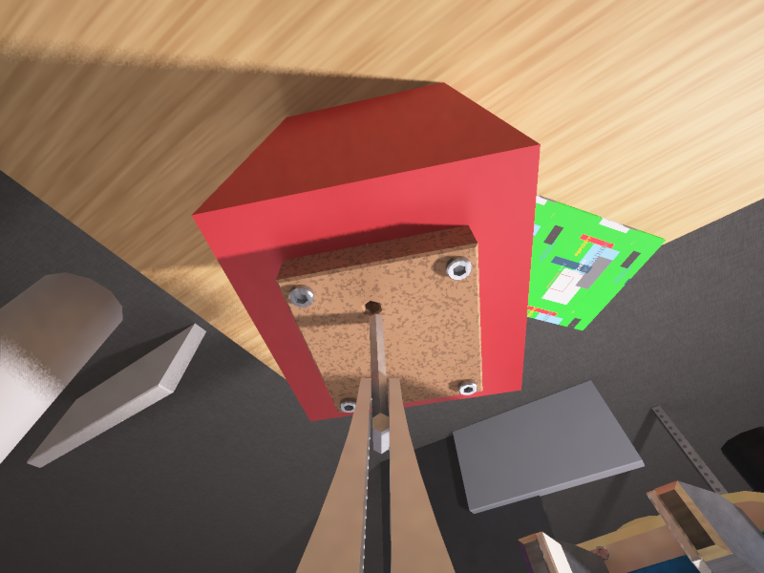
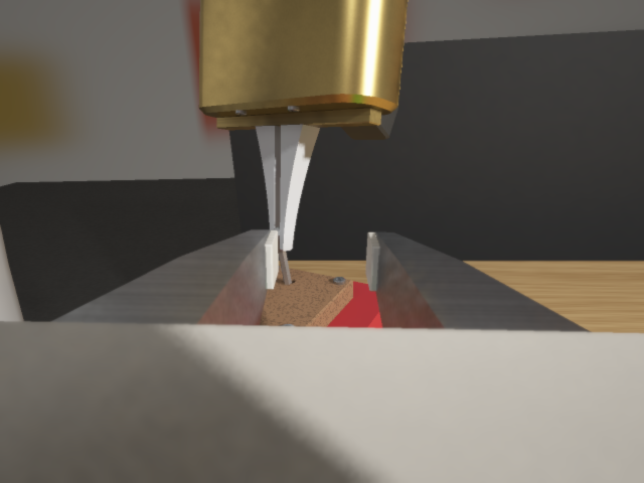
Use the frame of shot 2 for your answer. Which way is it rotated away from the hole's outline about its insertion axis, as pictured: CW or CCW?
CW
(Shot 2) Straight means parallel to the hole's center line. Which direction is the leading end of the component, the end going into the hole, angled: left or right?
right
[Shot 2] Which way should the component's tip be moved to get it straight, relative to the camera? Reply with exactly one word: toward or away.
toward
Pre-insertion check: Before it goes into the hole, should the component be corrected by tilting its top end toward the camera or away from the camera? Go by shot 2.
Its top end should be tilted 7° away from the camera.
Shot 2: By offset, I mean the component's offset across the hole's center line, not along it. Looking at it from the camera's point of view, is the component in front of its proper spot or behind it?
front
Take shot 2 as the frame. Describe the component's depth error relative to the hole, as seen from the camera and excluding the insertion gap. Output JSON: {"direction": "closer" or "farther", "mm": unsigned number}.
{"direction": "closer", "mm": 3.0}
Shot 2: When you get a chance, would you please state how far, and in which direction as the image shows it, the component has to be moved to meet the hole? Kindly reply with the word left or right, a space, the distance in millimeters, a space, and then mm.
right 1.6 mm
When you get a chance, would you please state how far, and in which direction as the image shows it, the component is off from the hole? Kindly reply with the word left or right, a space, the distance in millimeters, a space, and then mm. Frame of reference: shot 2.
left 1.6 mm
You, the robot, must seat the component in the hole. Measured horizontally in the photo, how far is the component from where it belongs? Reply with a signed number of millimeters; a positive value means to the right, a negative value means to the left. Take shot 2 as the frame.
-1.6 mm
